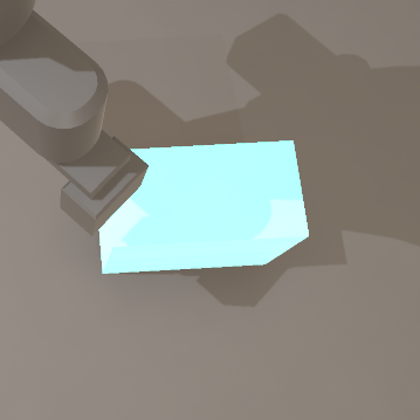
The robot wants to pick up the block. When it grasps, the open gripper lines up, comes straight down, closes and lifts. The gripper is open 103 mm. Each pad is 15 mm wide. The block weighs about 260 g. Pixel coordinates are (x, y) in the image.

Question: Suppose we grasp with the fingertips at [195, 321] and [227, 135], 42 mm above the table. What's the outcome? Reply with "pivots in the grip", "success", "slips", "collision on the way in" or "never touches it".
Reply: success
